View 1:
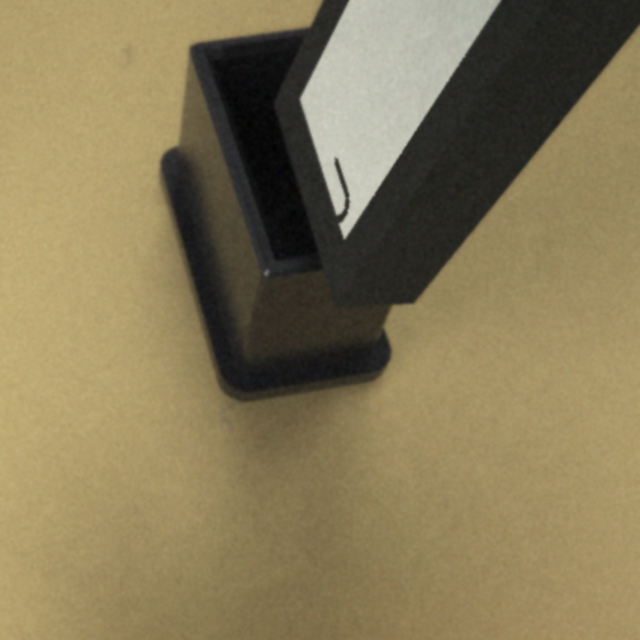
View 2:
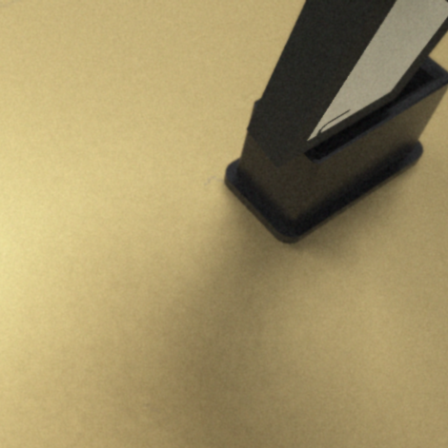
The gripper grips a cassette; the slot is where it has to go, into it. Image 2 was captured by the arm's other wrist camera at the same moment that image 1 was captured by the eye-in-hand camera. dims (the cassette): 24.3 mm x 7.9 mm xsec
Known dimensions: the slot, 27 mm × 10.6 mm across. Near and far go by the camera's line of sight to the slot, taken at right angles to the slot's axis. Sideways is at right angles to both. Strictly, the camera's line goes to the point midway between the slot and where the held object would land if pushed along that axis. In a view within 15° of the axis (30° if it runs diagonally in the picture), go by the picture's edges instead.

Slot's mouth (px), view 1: x=296, y=140
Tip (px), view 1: x=340, y=200
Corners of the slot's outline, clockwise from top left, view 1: x=214, y=53, x=309, y=40, x=388, y=236, x=282, y=252
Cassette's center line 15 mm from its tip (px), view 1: x=407, y=90
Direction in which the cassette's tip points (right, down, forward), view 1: [-0.17, 0.47, 0.87]
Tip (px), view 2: x=322, y=113
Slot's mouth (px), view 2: x=355, y=89
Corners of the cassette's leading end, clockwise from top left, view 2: x=246, y=129, x=364, y=62, x=395, y=98, x=276, y=169
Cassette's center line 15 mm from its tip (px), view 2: x=359, y=55
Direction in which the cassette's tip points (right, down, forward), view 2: [-0.07, 0.32, 0.94]
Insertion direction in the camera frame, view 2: [-0.02, 0.48, 0.88]
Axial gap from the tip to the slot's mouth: 1.4 mm
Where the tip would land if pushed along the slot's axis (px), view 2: x=319, y=119
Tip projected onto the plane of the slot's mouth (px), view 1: x=337, y=209

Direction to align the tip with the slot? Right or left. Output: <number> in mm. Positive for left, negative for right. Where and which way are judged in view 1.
+5.7

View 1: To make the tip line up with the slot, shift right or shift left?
Left

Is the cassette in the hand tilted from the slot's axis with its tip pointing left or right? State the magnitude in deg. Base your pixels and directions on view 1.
10° left

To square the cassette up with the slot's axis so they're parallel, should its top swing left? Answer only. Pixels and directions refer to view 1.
Yes

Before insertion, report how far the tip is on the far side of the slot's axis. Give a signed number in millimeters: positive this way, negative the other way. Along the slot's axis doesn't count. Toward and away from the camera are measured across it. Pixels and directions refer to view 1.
-7.6

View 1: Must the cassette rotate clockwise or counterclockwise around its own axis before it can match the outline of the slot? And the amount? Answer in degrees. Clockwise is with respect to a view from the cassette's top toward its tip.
2° counterclockwise

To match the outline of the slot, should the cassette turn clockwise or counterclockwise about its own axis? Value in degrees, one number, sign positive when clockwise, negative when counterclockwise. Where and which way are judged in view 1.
-2
